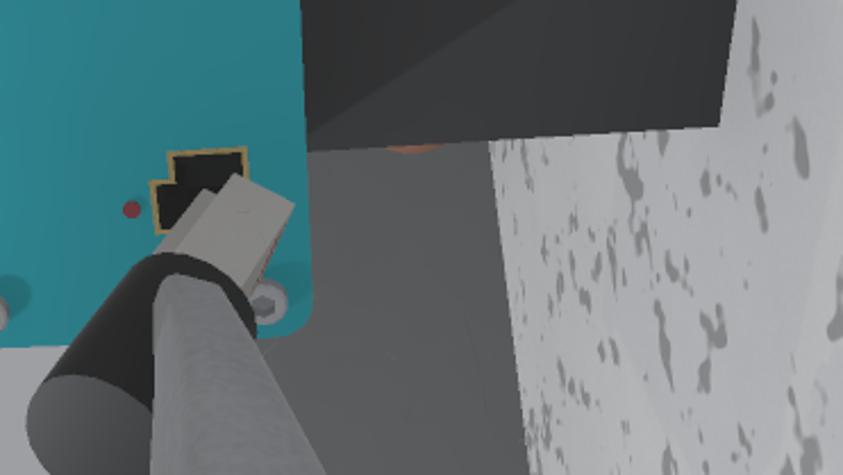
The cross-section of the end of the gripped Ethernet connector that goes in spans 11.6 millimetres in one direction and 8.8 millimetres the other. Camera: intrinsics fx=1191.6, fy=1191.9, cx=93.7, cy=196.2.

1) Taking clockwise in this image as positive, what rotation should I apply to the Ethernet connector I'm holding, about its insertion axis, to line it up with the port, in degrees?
-24°
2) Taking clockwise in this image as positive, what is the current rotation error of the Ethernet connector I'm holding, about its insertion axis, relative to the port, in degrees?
+24°
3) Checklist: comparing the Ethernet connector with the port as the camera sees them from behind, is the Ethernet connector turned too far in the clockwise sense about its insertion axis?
Yes
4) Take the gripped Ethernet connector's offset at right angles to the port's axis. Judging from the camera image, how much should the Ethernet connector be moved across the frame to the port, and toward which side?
3.6 mm toward the left
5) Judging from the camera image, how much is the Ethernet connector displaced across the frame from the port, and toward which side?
3.6 mm toward the right
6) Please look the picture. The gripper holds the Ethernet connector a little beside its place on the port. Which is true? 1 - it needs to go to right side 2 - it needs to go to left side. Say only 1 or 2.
2
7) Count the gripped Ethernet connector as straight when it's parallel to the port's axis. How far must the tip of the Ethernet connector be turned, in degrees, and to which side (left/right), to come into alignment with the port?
20 degrees, left
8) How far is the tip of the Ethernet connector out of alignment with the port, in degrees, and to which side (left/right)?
20 degrees, right
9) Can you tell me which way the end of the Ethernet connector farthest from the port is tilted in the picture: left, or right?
Left
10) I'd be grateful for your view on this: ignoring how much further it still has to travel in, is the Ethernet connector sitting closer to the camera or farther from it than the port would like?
closer
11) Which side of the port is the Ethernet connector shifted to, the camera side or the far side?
The camera side, 2.6 mm.
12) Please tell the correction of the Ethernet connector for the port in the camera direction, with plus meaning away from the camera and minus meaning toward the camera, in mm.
+2.6 mm
